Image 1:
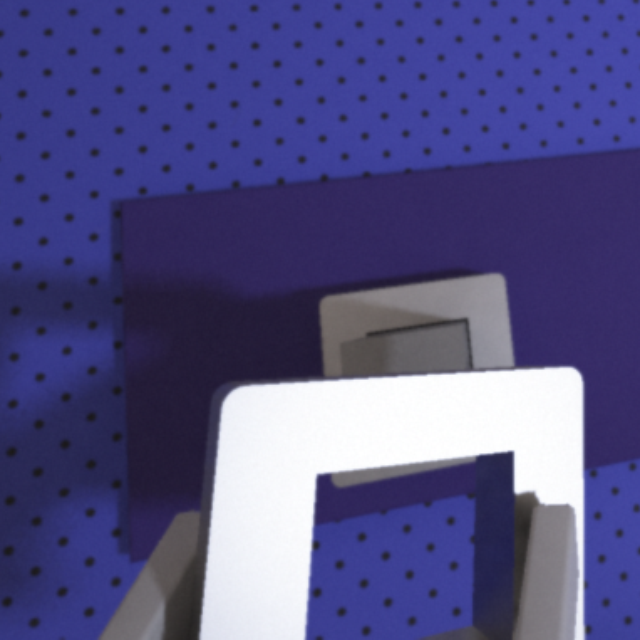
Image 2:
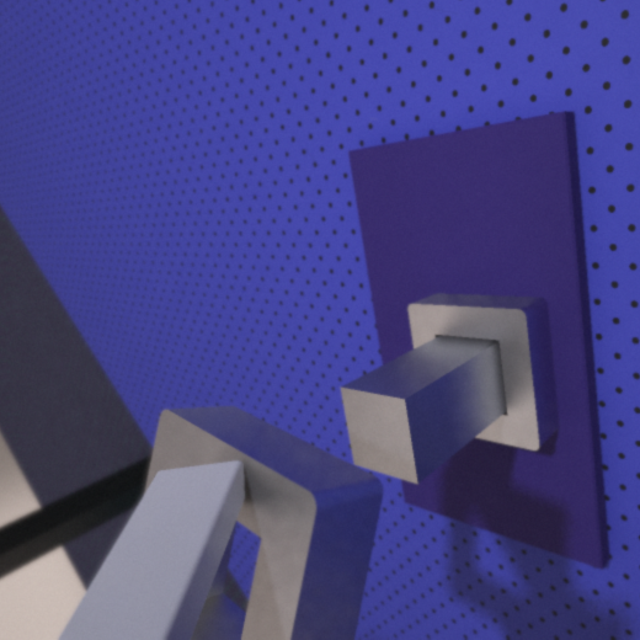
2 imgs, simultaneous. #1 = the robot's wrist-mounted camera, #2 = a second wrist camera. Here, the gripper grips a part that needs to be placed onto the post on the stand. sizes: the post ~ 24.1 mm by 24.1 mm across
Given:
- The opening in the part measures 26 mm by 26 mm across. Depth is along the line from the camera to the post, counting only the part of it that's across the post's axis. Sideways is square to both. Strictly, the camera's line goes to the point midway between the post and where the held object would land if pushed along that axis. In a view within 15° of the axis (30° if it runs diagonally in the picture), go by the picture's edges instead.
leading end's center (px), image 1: [386, 545]
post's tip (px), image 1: [407, 393]
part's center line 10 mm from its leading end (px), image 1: [407, 561]
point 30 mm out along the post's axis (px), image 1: [391, 413]
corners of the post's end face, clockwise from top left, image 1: [339, 343], [461, 324], [473, 443], [348, 467]
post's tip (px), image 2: [377, 434]
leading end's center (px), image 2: [273, 558]
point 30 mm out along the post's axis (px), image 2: [289, 491]
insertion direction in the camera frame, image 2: [0.59, -0.24, 0.77]
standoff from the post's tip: 46 mm
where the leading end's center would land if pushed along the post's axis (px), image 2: [423, 446]
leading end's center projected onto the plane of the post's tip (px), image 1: [413, 476]

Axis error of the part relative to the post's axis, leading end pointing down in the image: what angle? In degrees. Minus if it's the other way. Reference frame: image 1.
2.2

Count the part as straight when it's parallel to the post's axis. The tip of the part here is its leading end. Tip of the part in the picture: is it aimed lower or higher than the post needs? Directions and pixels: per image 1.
lower

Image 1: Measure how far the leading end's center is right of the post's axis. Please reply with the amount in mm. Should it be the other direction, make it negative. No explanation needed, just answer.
2

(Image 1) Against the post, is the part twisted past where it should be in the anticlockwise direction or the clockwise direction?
clockwise

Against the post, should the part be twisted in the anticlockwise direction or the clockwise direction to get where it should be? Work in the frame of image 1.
anticlockwise

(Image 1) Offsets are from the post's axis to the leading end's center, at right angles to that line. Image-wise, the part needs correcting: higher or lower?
Higher

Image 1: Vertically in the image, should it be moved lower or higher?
Higher

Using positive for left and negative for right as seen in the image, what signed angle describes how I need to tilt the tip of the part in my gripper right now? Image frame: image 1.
-21.0°

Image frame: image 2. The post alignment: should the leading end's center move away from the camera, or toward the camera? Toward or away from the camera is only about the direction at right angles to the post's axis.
away

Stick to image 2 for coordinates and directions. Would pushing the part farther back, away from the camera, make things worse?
No
